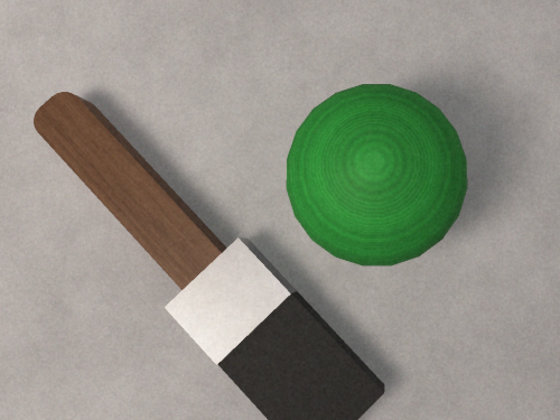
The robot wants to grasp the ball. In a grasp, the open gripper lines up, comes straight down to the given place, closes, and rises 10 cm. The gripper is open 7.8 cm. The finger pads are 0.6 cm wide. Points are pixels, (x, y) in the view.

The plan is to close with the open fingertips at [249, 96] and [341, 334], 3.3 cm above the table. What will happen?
A finger catches its edge, and pushes it aside.
